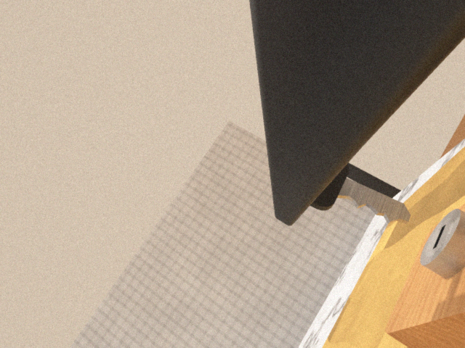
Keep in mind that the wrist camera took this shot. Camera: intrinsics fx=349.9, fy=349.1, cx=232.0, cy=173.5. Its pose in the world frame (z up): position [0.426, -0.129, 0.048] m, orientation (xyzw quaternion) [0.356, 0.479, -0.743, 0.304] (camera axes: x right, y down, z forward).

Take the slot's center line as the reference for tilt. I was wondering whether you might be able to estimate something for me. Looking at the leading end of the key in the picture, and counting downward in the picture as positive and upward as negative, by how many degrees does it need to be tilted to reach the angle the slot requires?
+5°

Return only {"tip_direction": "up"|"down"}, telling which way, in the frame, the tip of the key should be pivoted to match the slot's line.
{"tip_direction": "down"}

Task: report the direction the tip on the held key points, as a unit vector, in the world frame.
[-0.09, -0.01, -1.00]

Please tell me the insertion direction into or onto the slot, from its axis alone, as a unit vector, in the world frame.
[0.00, 0.00, -1.00]

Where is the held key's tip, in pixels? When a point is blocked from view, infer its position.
(408, 219)

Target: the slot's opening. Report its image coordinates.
(439, 236)

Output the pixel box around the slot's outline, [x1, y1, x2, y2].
[432, 224, 446, 249]

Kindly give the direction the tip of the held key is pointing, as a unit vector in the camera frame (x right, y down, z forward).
[0.87, 0.42, -0.25]

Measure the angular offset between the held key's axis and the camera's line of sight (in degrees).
78°

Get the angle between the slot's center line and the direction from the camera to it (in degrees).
76°

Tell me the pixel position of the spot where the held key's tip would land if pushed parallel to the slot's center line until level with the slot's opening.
(439, 236)

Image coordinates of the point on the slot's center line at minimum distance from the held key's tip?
(408, 219)
